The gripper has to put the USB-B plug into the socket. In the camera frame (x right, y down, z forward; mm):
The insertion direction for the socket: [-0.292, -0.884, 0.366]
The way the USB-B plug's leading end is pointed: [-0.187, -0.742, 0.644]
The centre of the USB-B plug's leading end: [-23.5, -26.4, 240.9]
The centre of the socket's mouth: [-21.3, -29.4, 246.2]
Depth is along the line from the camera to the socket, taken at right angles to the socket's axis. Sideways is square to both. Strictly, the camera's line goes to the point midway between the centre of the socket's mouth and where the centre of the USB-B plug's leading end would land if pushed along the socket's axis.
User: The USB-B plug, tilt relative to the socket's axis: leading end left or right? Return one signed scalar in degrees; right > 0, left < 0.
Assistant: 4
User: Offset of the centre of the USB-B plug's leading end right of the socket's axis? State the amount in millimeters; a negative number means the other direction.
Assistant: -3.2
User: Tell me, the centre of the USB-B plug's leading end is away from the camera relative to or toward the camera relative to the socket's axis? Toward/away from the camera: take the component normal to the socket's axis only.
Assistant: Toward
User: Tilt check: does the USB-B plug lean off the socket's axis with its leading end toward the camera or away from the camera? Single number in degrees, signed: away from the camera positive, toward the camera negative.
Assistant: 18
